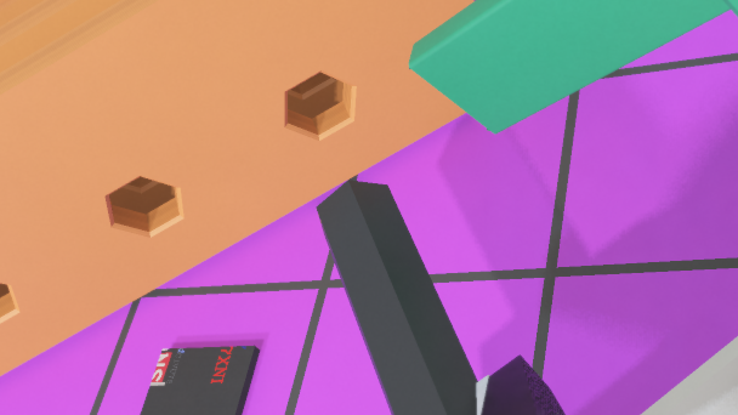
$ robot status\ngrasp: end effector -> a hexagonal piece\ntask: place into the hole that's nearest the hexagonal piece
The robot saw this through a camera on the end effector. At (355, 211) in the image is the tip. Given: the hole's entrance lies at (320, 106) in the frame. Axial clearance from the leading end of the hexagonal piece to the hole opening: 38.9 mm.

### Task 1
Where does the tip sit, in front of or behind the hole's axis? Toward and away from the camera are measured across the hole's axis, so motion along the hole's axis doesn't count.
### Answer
In front
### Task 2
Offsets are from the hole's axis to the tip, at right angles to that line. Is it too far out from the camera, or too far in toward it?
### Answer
Too far in toward the camera, 7 mm.
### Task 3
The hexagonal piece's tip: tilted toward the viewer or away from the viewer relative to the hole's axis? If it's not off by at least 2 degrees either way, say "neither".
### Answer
neither
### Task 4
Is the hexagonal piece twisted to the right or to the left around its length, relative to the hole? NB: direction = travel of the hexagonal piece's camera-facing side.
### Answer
Left
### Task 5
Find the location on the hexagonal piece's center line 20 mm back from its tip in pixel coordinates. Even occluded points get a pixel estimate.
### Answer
(389, 293)
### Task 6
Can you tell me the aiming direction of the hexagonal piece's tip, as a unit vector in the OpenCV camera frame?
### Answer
[-0.34, -0.74, 0.58]
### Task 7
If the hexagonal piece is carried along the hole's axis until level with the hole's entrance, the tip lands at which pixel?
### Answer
(302, 83)
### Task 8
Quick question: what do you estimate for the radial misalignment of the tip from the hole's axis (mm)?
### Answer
7
